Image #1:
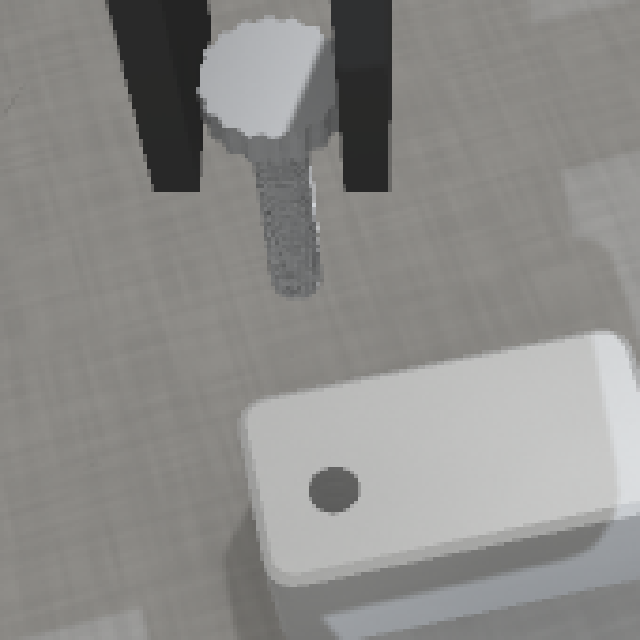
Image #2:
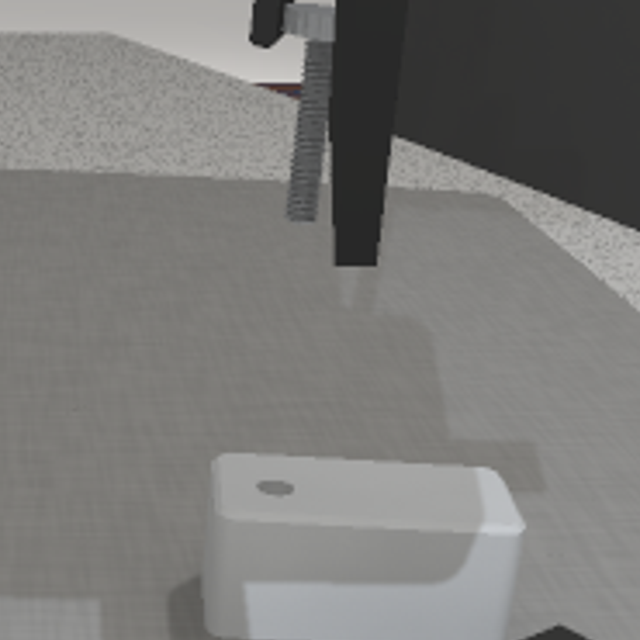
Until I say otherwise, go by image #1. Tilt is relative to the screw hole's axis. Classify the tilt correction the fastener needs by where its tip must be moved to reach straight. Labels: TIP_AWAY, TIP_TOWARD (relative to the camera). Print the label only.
TIP_TOWARD
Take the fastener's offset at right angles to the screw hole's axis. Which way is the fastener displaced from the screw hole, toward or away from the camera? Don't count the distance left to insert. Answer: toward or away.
away
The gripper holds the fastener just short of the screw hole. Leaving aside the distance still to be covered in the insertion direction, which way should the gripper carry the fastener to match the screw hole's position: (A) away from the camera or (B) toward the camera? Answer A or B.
B
